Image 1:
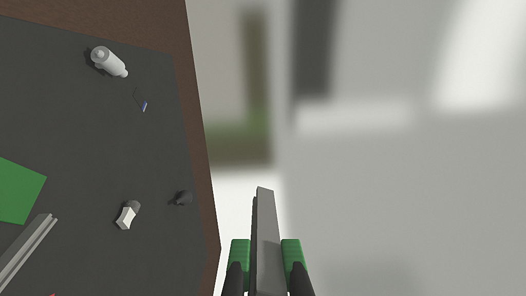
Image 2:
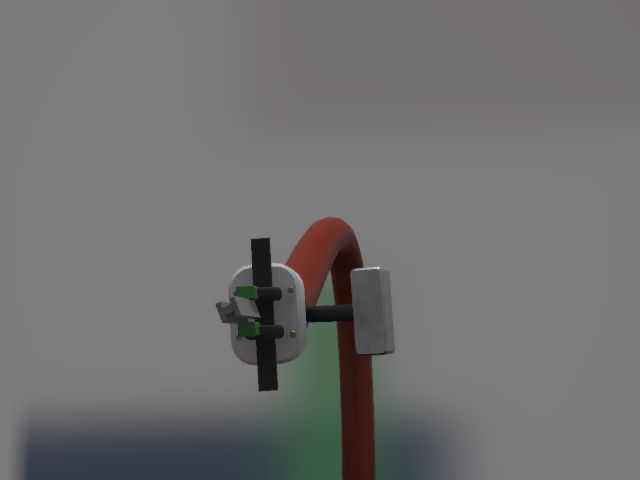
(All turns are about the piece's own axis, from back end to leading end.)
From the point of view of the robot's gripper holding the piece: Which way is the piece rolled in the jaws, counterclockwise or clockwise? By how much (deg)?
18 degrees clockwise
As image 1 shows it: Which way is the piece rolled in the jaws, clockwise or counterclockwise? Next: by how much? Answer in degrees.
18 degrees clockwise
